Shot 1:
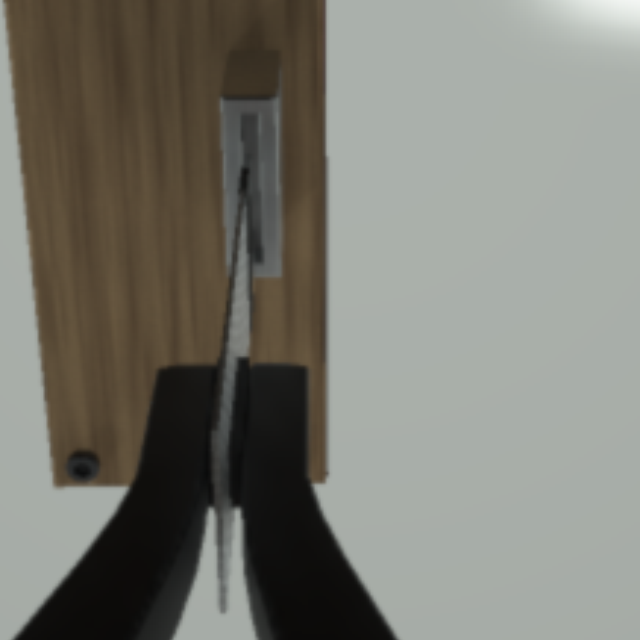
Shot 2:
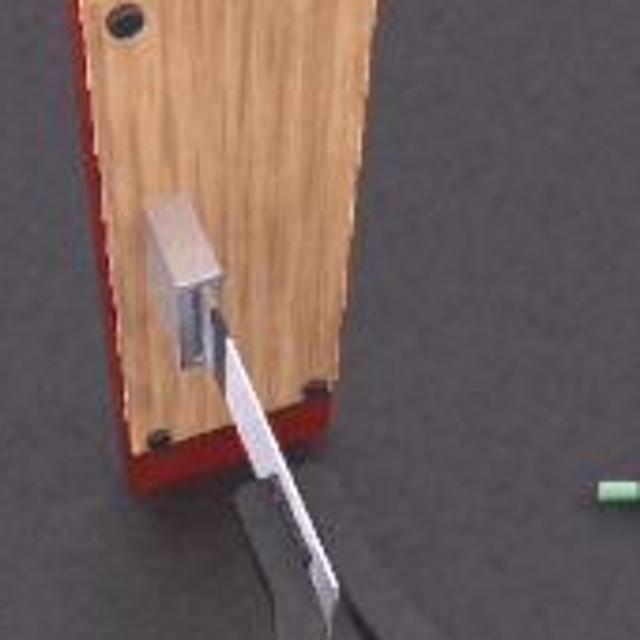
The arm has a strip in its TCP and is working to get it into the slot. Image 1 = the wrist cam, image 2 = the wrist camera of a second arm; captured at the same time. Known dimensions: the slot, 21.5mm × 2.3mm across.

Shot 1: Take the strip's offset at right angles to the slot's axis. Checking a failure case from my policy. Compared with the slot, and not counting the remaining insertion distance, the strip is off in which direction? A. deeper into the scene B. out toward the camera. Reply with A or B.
A
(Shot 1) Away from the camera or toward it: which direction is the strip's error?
Away from the camera.
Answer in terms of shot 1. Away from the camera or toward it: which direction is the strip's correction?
Toward the camera.
